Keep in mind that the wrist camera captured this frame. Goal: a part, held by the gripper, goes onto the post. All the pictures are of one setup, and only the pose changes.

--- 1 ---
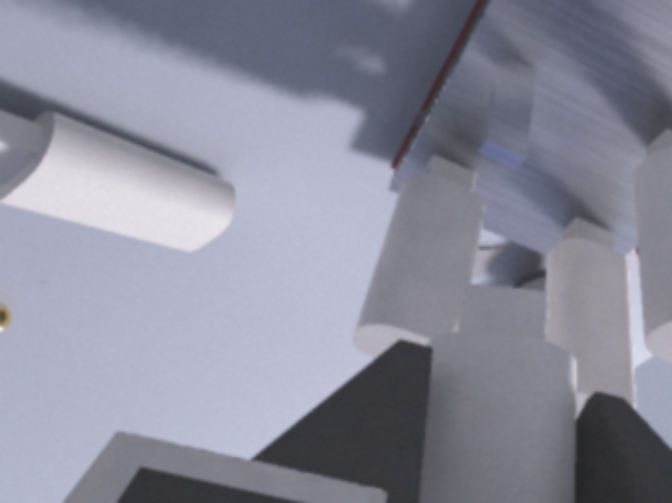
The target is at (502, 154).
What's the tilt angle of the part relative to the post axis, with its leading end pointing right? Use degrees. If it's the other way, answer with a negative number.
0
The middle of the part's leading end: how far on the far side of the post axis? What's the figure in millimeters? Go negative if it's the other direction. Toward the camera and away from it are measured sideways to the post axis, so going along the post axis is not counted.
4.1
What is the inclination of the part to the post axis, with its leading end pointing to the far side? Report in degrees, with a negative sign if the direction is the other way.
0
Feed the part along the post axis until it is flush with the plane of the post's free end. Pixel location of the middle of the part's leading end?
(522, 174)
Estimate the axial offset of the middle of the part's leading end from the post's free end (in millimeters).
26.0 mm

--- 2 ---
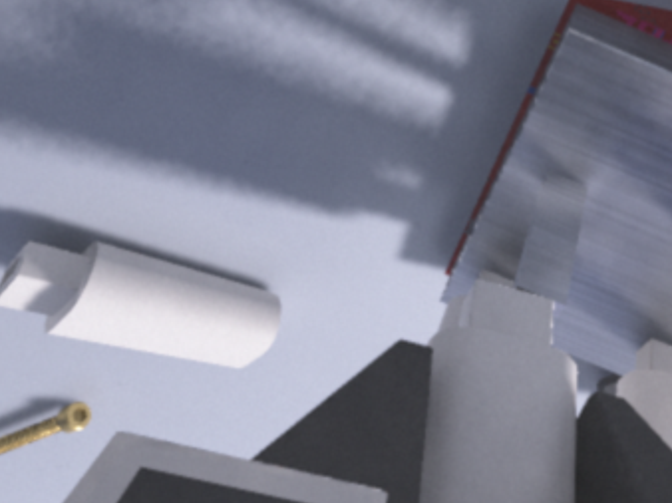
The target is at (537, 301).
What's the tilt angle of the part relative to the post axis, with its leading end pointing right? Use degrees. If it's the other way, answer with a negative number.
-7
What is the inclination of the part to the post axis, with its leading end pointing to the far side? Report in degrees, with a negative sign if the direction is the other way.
-2
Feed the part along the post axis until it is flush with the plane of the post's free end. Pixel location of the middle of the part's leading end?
(509, 295)
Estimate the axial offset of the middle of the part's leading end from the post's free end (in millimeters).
0.9 mm

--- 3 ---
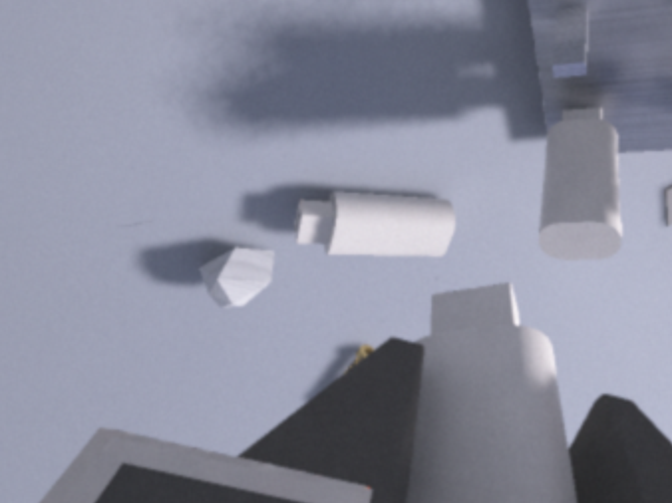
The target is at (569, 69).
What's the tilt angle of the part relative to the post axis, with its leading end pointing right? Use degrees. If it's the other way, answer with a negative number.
-10
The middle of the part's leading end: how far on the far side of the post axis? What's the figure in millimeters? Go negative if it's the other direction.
-3.2
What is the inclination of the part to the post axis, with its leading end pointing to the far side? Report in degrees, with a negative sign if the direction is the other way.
6
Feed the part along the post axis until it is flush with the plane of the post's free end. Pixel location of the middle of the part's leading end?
(516, 53)
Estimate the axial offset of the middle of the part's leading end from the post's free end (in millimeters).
65.8 mm

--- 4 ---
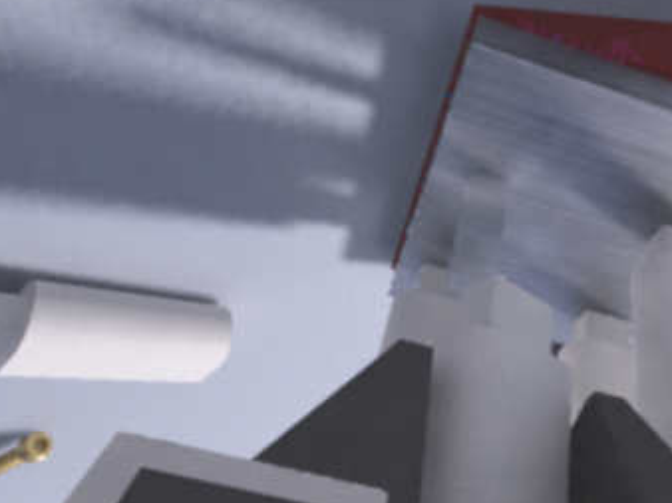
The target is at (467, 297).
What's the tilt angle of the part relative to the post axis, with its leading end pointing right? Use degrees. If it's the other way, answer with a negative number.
0
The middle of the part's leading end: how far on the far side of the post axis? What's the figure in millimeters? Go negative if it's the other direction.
-7.0
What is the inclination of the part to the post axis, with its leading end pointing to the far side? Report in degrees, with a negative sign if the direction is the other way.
-3
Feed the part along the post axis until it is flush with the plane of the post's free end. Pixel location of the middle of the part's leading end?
(510, 278)
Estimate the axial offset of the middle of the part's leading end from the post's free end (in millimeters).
3.4 mm

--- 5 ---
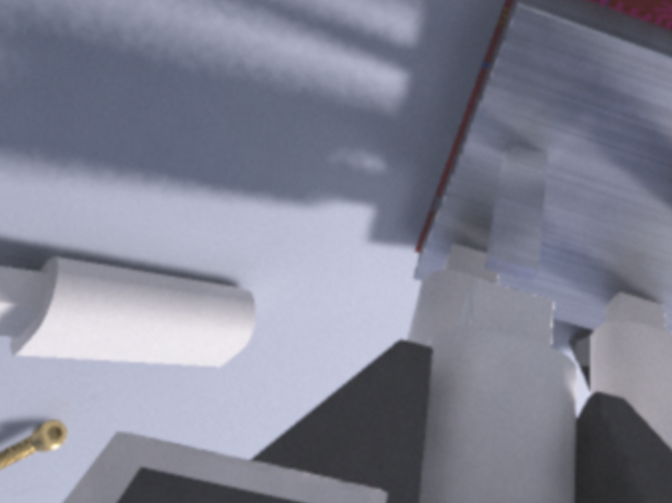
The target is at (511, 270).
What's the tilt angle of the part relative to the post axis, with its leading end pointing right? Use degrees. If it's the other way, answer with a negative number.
0
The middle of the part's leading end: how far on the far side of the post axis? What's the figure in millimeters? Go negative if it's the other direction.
0.0
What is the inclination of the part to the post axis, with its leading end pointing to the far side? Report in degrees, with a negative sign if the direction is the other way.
0
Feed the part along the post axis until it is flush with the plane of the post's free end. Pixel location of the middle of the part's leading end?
(511, 270)
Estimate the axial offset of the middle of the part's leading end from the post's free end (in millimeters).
5.4 mm

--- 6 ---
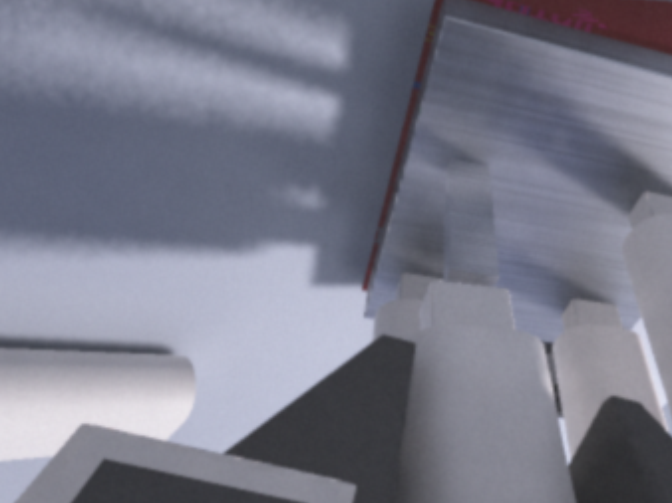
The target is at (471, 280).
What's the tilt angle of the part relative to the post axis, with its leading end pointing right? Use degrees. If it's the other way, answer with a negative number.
-3
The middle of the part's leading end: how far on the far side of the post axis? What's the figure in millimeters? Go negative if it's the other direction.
0.5
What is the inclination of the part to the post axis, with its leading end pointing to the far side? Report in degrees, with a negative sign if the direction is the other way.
-1
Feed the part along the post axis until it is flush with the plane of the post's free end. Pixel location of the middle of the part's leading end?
(463, 282)
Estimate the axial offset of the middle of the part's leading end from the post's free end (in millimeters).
3.0 mm

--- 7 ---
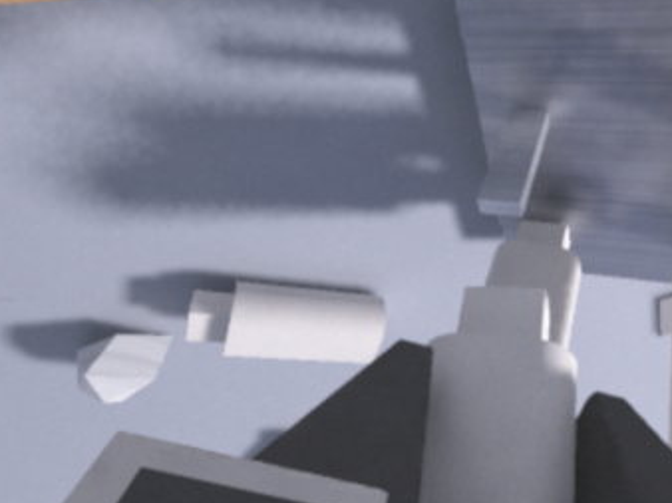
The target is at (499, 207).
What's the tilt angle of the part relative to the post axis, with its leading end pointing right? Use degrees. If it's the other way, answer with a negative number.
-7
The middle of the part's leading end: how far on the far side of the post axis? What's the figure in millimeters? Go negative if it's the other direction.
-2.0
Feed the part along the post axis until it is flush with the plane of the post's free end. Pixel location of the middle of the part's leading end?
(532, 209)
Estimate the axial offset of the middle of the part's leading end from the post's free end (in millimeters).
18.2 mm
